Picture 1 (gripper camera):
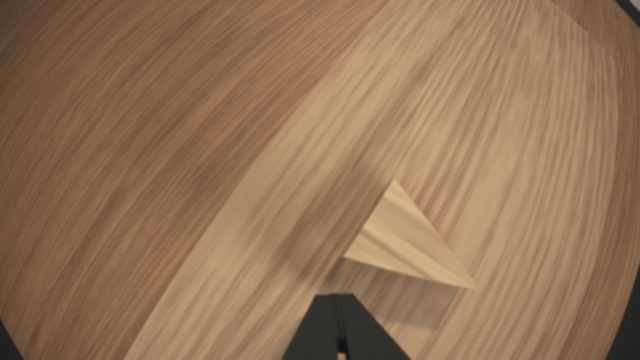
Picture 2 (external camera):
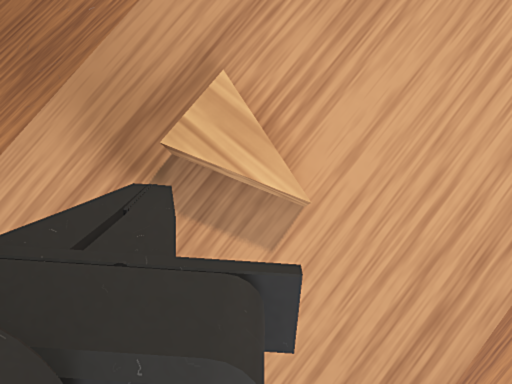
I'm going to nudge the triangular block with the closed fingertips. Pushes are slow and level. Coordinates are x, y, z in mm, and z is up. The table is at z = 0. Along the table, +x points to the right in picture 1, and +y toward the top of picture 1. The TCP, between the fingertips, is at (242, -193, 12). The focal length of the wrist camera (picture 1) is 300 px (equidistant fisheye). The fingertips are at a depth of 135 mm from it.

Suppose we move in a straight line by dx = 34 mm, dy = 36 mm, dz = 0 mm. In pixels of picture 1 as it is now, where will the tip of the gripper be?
(400, 227)

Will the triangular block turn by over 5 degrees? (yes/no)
yes

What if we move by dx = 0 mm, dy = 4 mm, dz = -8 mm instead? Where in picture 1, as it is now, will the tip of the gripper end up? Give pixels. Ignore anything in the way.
(332, 291)
